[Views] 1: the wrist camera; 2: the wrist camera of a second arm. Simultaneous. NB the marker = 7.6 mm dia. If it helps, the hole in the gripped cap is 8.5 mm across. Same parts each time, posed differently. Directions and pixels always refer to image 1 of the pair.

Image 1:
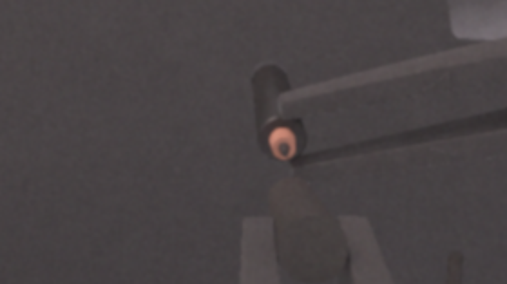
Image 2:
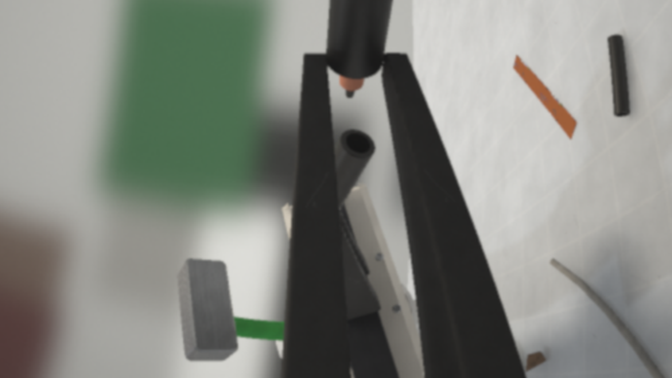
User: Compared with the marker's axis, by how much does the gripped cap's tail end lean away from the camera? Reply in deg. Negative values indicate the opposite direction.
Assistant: -14
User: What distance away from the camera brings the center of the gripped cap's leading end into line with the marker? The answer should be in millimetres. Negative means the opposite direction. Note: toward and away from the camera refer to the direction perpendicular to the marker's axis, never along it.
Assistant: -4.9
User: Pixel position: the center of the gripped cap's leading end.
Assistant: [291, 200]

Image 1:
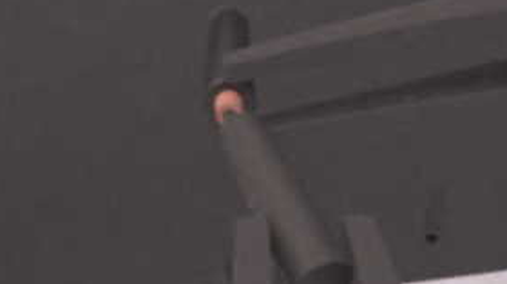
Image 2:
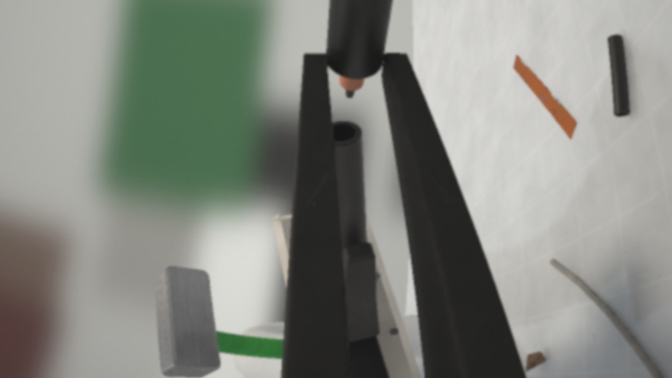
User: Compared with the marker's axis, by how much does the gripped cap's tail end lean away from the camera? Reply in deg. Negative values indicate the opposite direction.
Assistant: 5
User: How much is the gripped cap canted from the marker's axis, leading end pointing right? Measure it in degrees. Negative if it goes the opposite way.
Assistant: -14
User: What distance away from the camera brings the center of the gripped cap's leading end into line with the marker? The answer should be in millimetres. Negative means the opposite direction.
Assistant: 2.2
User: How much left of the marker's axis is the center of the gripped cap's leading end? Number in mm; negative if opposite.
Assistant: -3.3
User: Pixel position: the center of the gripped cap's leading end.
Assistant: [242, 133]

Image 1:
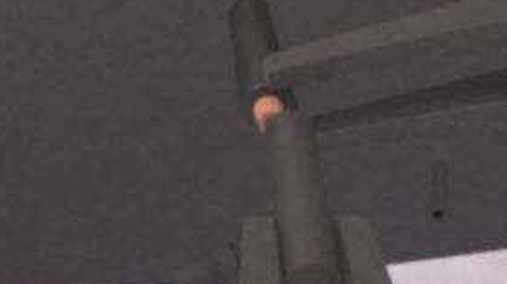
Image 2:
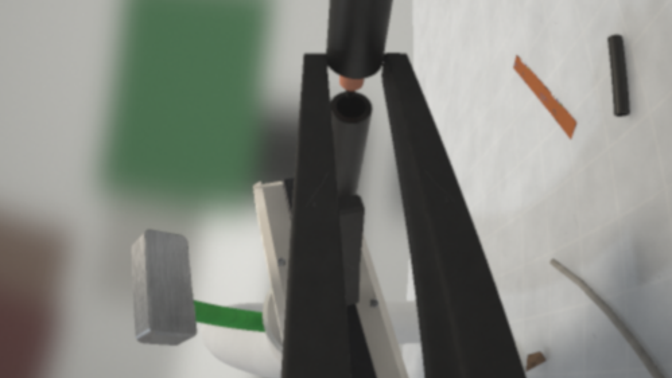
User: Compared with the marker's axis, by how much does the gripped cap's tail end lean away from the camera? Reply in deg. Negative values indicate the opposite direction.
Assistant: 1
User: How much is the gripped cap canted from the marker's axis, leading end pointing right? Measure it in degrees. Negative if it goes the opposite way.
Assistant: 2
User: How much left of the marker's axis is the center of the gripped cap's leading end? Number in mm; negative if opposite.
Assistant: -3.9
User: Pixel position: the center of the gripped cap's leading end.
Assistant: [288, 131]

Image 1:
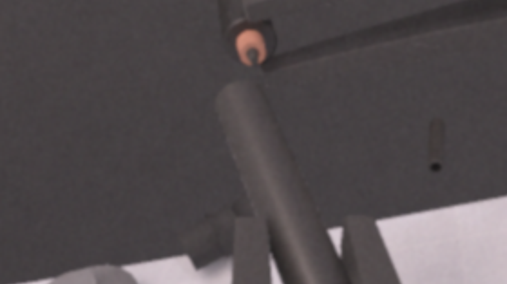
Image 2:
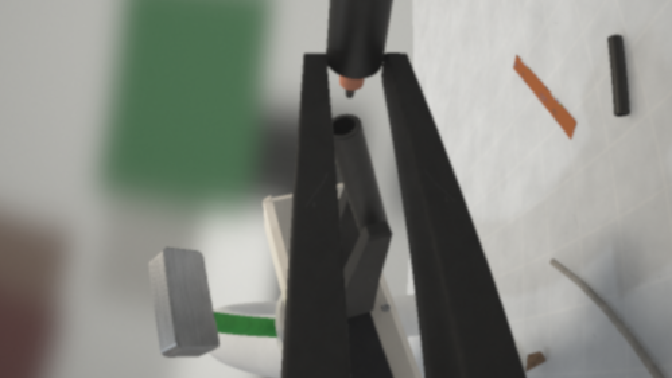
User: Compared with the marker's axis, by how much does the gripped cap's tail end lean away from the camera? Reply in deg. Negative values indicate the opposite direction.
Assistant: 17
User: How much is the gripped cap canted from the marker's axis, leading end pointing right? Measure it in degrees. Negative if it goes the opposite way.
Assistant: -9
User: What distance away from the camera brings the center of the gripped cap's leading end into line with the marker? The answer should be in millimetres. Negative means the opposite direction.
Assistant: -0.4
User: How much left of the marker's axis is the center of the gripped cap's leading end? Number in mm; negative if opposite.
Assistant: 5.5
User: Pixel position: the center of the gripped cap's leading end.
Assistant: [239, 99]

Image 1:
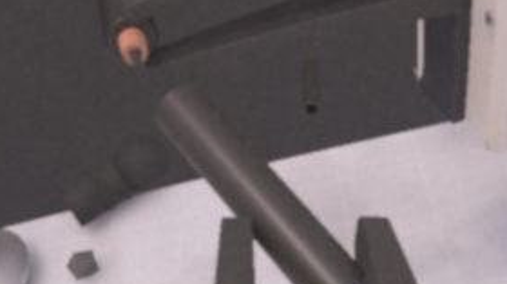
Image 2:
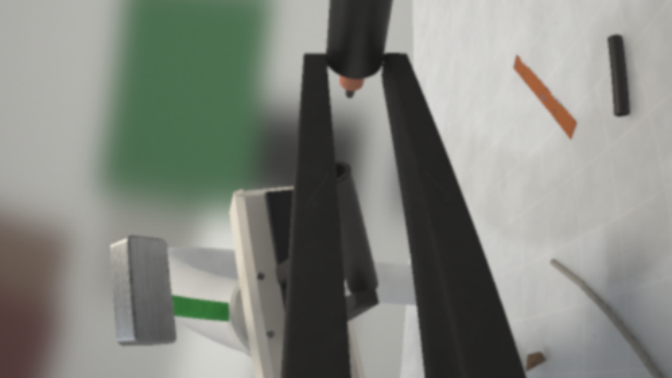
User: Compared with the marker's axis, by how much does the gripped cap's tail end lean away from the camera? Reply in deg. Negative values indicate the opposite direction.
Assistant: 16
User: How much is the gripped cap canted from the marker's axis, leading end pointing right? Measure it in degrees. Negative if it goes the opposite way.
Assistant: -19
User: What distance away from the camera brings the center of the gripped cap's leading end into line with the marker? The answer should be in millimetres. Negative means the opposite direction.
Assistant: 3.3
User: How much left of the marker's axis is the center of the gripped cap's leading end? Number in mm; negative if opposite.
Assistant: -6.2
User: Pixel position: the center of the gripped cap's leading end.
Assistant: [177, 105]
